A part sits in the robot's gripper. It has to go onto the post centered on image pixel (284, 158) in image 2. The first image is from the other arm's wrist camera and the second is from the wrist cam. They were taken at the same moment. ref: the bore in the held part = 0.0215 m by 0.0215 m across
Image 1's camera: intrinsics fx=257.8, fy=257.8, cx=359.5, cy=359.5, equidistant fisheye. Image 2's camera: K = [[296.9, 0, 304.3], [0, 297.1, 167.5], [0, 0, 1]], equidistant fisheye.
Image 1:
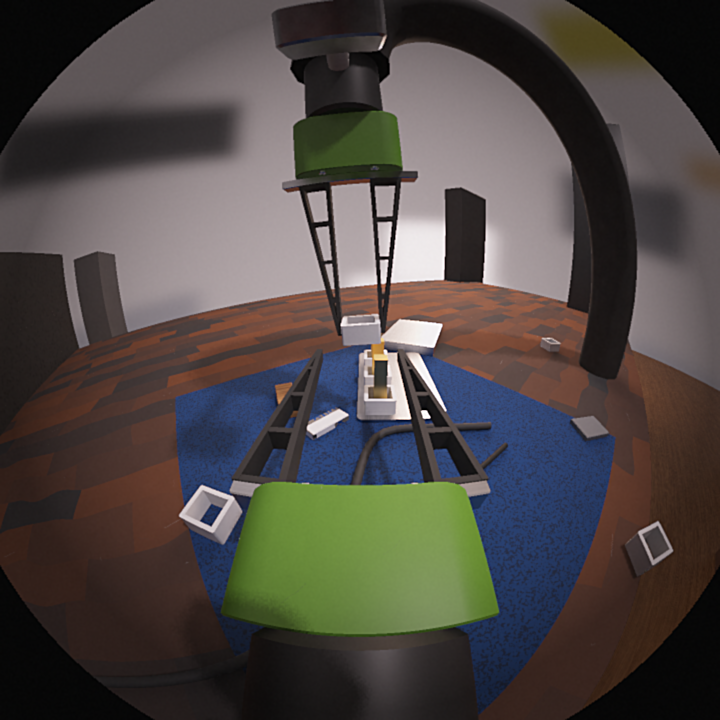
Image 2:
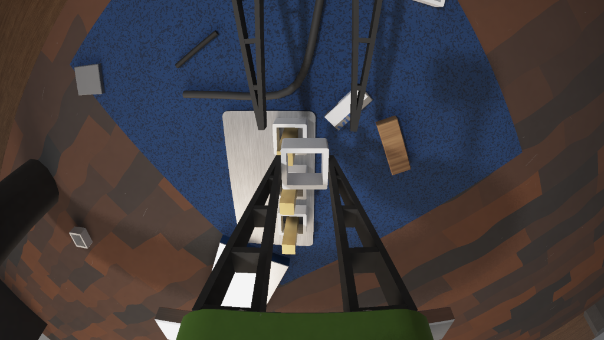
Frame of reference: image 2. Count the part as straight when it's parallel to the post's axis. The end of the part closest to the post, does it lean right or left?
It leans left.

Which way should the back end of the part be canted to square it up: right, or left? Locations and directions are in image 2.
It should be canted left.

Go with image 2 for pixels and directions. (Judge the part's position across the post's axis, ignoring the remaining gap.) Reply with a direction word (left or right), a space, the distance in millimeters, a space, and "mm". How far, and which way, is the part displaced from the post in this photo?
right 13.1 mm

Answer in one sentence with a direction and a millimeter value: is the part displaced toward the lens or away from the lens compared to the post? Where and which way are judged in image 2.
It is displaced 13.9 mm toward the lens.

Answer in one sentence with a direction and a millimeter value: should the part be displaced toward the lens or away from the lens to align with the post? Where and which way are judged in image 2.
It should be displaced 13.9 mm away from the lens.

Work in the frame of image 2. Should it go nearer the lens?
No
